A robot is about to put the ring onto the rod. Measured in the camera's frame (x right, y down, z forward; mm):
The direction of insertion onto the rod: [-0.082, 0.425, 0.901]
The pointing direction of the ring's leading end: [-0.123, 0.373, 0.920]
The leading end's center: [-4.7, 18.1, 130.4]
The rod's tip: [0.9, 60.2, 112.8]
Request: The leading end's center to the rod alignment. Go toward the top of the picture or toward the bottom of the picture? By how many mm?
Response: down, 45.6 mm

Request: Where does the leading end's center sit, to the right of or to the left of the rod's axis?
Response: left

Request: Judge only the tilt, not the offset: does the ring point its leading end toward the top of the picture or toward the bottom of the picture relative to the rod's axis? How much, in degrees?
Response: up, 3°

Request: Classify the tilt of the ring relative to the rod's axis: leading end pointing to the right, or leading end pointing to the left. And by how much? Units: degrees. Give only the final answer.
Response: left, 2°
